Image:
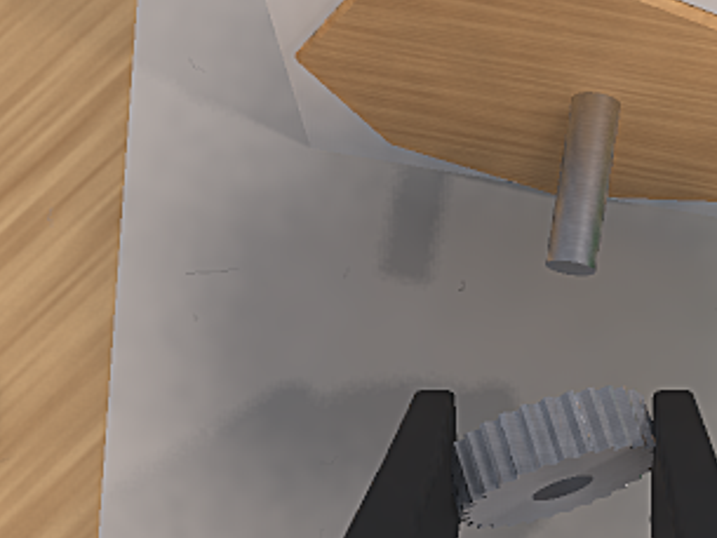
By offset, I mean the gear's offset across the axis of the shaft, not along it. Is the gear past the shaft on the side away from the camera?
Yes

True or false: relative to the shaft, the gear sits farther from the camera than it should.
True

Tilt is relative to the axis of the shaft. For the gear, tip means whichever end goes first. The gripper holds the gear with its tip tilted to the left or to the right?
The tip is tilted to the left.

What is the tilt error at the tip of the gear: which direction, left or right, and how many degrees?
Left, 26°

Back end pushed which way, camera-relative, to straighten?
Away from the camera.

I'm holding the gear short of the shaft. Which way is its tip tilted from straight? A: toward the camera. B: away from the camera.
B

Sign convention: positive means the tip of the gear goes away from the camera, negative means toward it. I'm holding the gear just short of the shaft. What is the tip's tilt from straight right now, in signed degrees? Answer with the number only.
10
